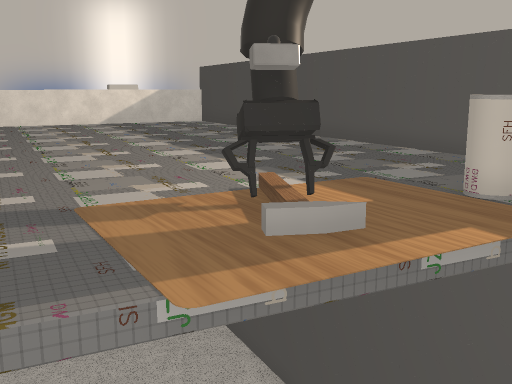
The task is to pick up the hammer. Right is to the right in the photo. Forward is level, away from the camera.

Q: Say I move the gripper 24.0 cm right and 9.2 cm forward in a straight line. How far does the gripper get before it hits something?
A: About 2.1 cm
